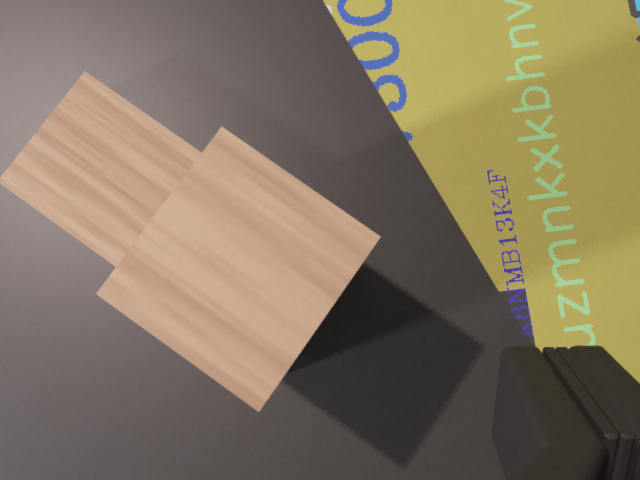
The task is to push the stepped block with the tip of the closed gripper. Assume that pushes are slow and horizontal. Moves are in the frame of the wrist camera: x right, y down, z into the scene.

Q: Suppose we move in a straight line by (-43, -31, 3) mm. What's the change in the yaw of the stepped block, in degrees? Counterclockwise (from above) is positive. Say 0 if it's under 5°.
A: 18

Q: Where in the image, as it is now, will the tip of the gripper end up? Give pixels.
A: (320, 228)

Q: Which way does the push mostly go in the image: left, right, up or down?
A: left

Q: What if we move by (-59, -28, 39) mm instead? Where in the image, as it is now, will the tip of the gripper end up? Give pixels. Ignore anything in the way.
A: (258, 246)

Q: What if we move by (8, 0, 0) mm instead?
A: (589, 395)

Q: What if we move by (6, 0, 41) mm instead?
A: (509, 354)

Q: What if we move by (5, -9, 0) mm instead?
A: (570, 349)

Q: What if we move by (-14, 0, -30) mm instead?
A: (529, 450)
